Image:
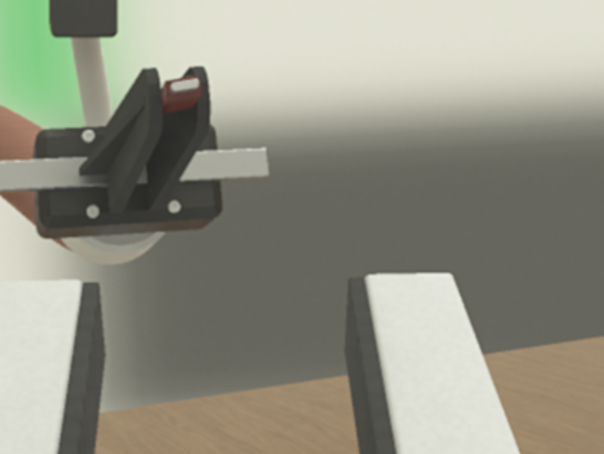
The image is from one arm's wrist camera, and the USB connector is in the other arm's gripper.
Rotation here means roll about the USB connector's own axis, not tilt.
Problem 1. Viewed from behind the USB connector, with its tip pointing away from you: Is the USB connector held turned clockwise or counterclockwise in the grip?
Clockwise
